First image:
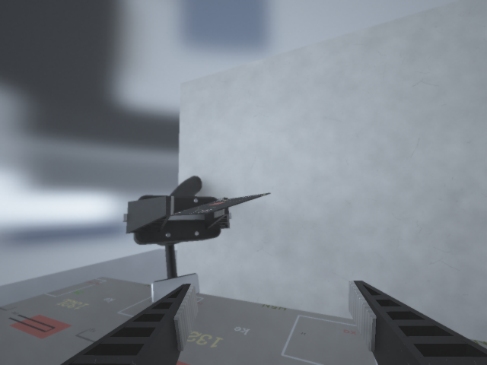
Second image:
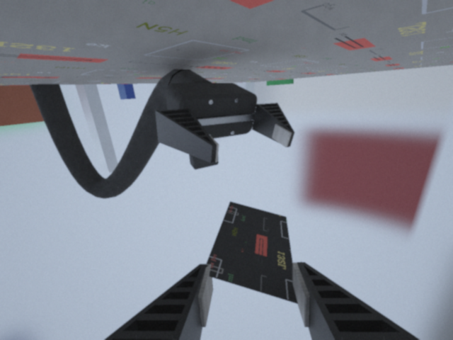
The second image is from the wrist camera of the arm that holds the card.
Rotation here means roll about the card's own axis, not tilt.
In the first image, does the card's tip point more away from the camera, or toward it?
Toward
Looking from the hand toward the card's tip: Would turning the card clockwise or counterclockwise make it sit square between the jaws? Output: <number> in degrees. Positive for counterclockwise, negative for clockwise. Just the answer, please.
16
